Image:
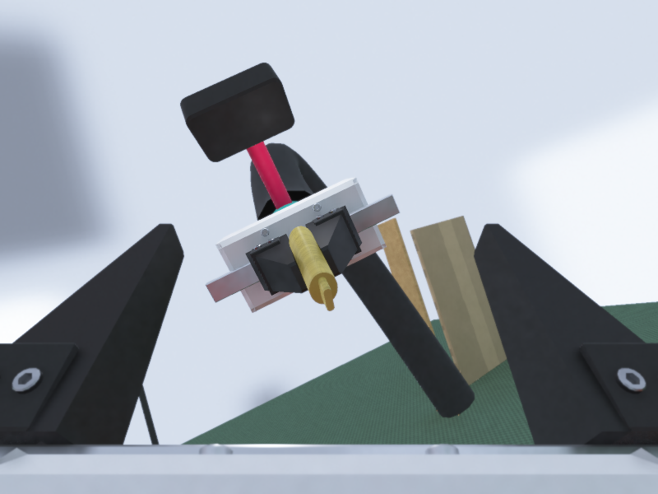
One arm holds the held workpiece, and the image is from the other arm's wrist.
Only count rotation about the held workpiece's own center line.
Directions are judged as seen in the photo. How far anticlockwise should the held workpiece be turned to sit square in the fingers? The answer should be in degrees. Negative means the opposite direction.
11

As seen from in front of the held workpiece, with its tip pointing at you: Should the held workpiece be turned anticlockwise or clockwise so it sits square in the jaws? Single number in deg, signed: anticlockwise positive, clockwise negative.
11

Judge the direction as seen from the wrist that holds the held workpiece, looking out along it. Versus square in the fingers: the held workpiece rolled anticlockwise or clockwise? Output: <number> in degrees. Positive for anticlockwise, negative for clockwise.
11

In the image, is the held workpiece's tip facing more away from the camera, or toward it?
toward

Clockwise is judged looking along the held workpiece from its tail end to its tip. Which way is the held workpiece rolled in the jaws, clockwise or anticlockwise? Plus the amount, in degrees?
11° anticlockwise
